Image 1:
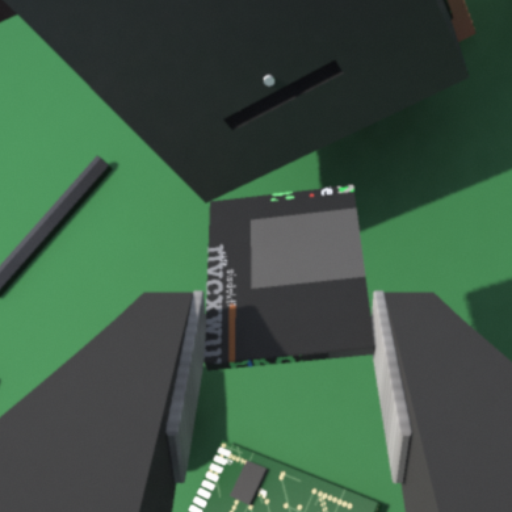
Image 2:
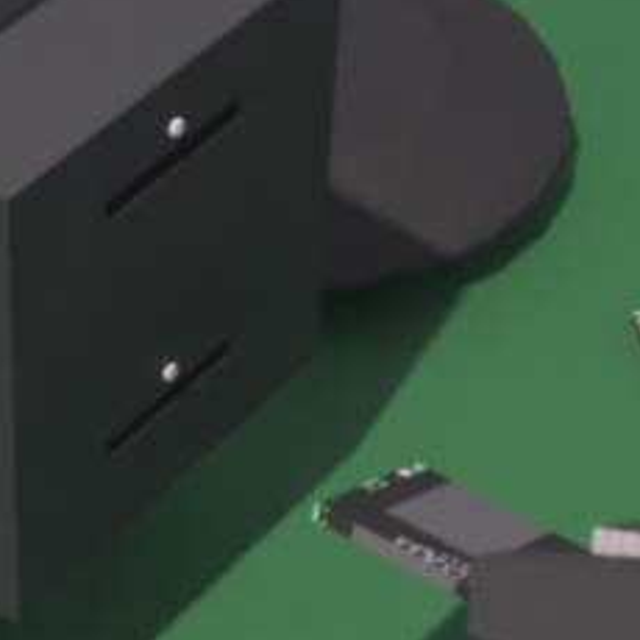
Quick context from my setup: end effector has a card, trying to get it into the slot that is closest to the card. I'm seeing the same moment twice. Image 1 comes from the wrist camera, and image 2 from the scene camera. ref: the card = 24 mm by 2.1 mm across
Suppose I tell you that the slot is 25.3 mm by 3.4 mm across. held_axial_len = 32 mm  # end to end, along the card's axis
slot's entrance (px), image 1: (281, 96)
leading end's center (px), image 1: (281, 196)
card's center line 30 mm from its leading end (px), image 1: (289, 347)
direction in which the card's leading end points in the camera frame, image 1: [-0.04, -0.81, 0.58]
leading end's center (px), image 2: (364, 489)
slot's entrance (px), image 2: (169, 399)
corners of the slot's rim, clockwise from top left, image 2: (105, 444), (230, 335), (229, 356), (105, 465)
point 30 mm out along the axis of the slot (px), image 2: (371, 505)
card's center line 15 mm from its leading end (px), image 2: (470, 544)
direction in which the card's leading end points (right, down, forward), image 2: [-0.82, -0.45, 0.36]
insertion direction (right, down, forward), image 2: [-0.82, -0.45, 0.36]
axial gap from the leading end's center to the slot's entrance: 28.8 mm
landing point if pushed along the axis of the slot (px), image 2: (169, 387)
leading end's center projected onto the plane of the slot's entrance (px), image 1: (276, 89)
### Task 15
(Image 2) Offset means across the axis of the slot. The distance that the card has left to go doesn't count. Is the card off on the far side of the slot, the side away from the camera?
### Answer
No
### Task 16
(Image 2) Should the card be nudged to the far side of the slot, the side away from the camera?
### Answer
Yes
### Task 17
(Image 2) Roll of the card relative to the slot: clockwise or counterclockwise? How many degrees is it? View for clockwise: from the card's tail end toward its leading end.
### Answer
clockwise, 24 deg
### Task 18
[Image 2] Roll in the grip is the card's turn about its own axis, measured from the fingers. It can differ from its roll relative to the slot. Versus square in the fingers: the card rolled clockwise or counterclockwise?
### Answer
counterclockwise
